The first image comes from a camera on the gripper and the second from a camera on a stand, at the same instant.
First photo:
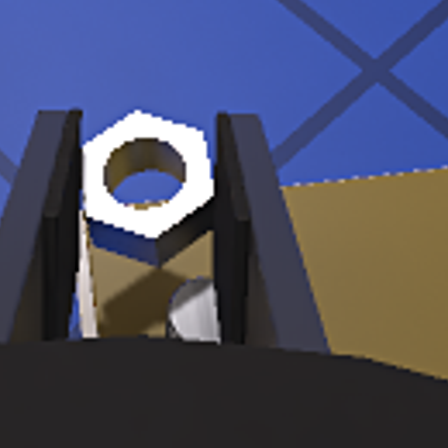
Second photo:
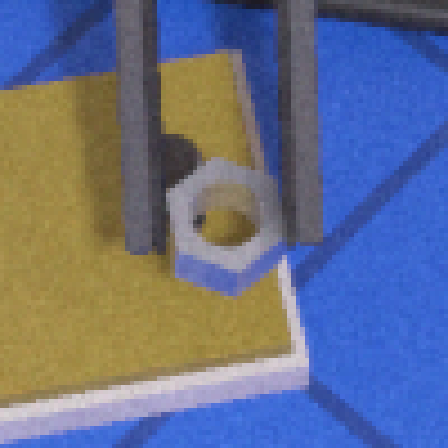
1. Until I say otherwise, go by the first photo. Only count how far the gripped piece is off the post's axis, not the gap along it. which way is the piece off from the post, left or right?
left
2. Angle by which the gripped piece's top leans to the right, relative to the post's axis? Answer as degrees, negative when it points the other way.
-5
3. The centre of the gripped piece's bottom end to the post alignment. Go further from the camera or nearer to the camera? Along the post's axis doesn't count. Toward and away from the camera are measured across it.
Nearer
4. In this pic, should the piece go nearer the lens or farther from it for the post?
Nearer
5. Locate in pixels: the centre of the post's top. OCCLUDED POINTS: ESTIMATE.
(206, 311)
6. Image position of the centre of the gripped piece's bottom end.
(149, 206)
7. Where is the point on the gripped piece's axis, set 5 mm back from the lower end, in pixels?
(146, 186)
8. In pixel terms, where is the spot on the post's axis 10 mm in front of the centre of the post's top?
(210, 279)
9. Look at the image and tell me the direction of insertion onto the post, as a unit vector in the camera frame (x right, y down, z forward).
[-0.03, 0.51, 0.86]
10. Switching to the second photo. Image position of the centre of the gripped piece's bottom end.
(222, 240)
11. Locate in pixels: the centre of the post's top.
(169, 161)
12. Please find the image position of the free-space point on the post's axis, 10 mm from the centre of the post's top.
(167, 126)
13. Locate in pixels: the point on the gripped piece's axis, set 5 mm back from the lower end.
(225, 225)
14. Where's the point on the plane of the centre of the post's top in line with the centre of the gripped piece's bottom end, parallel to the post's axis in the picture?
(223, 244)
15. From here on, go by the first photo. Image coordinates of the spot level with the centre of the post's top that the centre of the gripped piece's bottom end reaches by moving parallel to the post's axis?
(149, 209)
